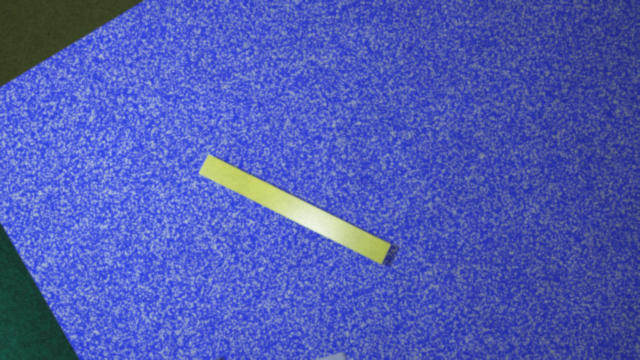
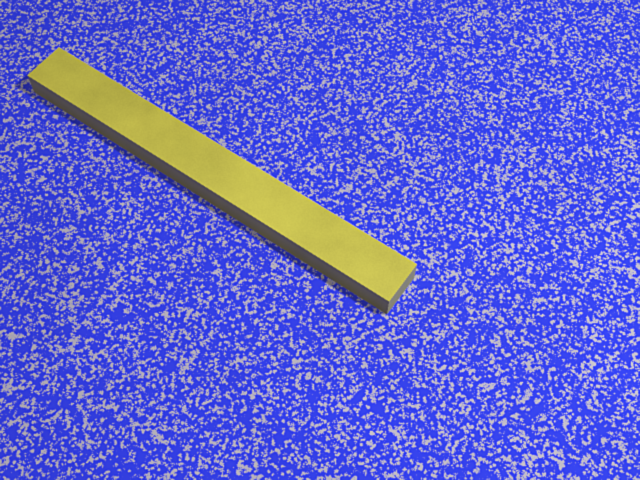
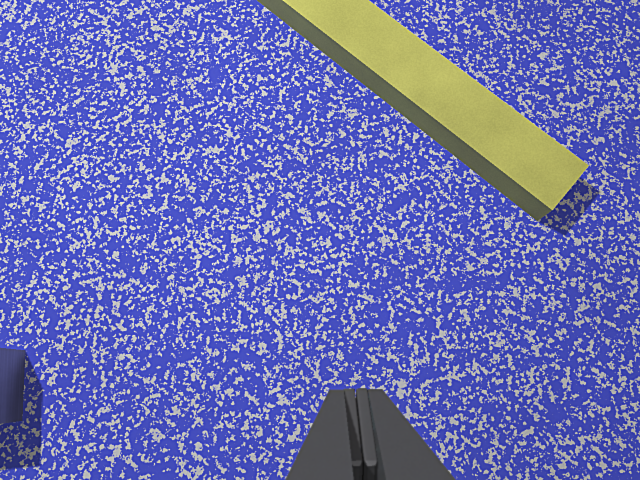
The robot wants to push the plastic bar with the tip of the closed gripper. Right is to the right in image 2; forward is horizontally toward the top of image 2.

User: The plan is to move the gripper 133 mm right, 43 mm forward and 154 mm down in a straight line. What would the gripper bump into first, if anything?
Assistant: The table
